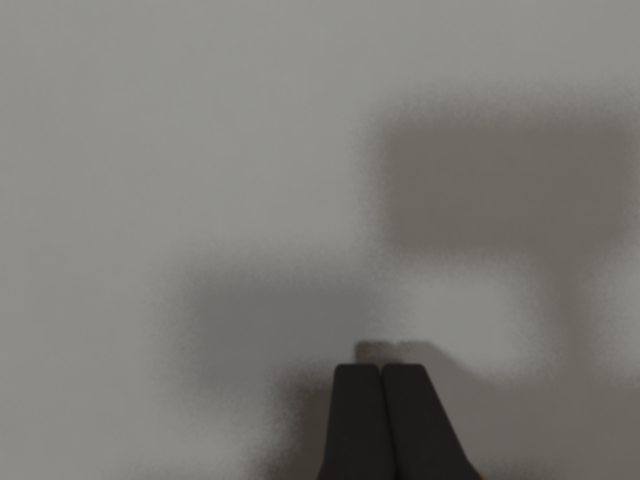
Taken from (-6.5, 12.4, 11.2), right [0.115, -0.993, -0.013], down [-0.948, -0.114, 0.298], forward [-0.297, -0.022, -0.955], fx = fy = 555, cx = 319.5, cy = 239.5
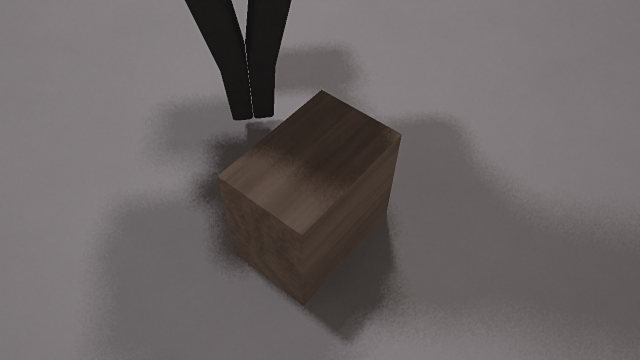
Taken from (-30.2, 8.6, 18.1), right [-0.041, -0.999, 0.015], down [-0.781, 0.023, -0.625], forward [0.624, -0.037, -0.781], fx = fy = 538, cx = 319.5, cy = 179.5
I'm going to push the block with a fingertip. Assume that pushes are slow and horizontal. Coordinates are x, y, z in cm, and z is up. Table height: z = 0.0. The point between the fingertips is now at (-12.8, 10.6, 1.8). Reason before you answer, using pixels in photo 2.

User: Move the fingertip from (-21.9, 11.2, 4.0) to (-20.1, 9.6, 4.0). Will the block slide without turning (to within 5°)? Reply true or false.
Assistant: Center of mass: (312, 197)
Path: (215, 259) to (270, 208)
The line of the push goes through the center of mass.
That leaves almost no lever to turn it.
Answer: true
